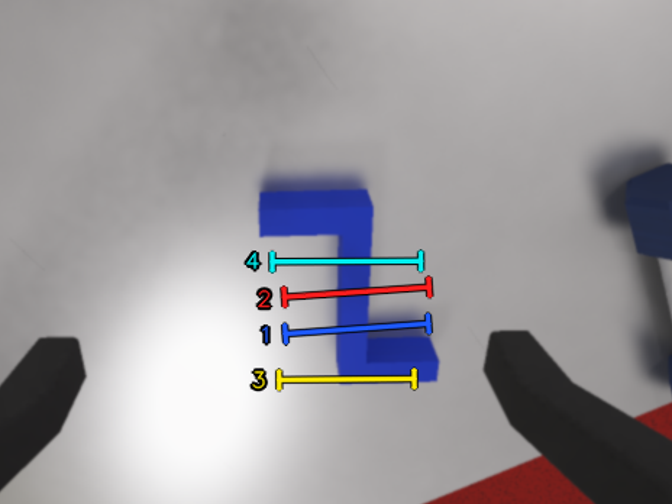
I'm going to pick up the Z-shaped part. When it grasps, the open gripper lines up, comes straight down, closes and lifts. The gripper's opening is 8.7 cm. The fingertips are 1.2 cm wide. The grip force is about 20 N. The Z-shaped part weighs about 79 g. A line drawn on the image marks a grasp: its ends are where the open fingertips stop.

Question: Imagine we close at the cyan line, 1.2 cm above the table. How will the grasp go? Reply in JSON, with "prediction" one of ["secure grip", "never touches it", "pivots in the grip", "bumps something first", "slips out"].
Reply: {"prediction": "secure grip"}
